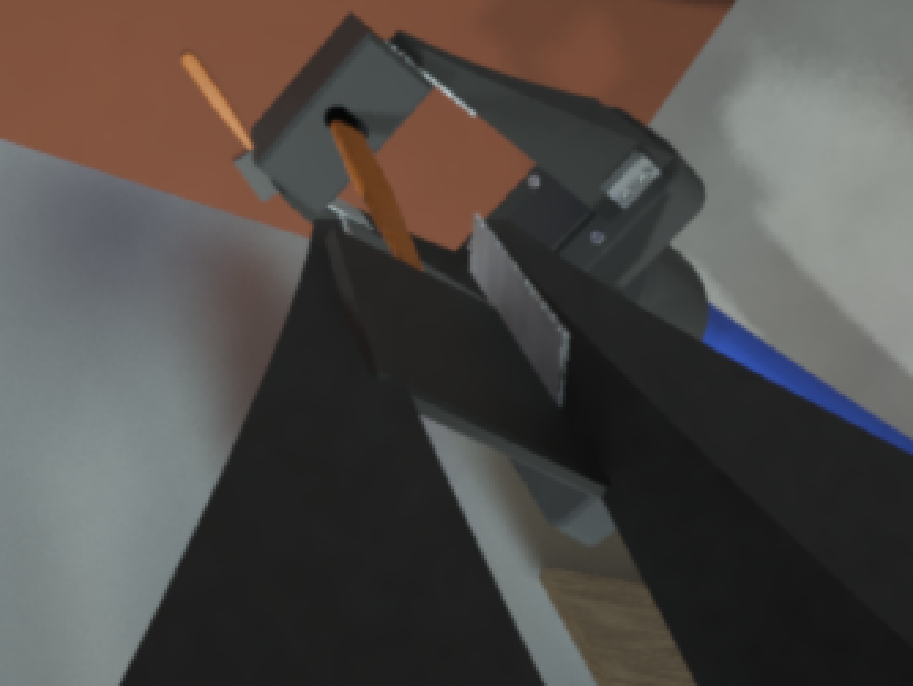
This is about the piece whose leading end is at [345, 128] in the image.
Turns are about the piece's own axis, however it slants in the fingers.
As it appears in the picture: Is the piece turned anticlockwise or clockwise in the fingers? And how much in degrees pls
28° clockwise
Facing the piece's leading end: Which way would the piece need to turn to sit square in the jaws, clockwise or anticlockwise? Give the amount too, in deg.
28° clockwise
